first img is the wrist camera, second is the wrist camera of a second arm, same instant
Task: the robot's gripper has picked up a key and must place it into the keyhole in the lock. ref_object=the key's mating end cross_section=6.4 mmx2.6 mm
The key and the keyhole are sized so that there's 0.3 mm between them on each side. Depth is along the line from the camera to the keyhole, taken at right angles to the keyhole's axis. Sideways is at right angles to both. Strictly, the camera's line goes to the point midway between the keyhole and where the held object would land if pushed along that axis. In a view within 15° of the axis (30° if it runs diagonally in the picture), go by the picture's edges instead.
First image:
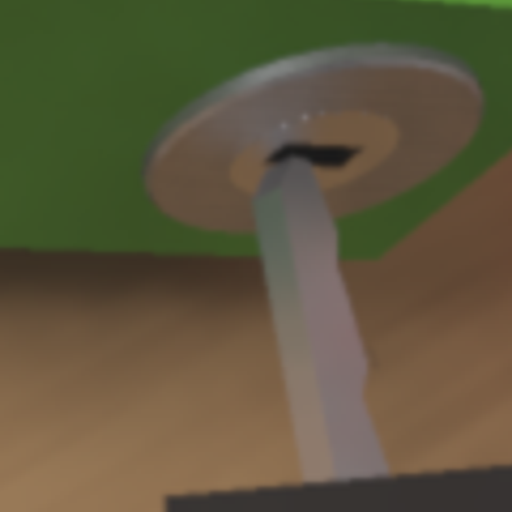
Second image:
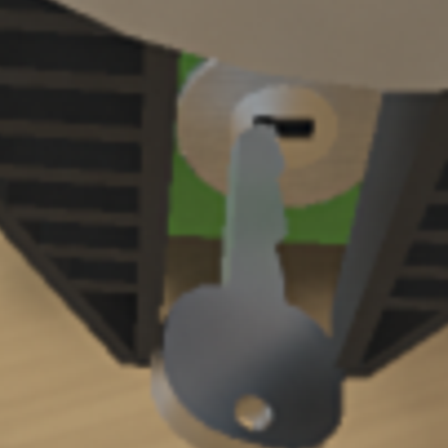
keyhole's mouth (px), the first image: (313, 155)
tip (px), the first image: (287, 166)
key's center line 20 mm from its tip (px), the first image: (337, 423)
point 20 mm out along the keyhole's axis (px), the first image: (382, 402)
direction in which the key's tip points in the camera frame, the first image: [-0.08, -0.92, 0.37]
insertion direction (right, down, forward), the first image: [-0.13, -0.90, 0.42]
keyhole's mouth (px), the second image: (283, 127)
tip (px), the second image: (262, 132)
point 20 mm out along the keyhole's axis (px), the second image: (285, 246)
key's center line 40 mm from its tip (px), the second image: (246, 407)
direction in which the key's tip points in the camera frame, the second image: [0.12, -0.60, 0.79]
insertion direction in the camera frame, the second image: [0.10, -0.55, 0.83]
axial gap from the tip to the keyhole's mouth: 1.0 mm
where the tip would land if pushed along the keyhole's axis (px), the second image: (262, 127)
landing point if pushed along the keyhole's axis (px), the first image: (284, 154)
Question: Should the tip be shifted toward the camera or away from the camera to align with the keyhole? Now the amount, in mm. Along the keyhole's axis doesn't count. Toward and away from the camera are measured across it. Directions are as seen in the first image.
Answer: away, 1.4 mm
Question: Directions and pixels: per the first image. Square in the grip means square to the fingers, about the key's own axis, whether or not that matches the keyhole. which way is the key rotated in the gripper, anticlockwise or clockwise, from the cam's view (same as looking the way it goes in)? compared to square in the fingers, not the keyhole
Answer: clockwise
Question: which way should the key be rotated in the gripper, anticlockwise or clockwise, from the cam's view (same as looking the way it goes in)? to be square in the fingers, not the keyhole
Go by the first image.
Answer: anticlockwise
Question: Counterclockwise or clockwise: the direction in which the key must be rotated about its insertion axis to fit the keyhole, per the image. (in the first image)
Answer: counterclockwise
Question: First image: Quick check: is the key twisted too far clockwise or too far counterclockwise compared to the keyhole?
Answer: clockwise
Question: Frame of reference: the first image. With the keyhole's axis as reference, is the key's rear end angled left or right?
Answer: left
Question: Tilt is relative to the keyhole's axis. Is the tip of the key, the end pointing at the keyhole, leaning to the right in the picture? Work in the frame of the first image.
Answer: Yes
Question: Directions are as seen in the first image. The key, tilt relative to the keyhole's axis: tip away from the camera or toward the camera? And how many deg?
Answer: toward, 2.0 degrees
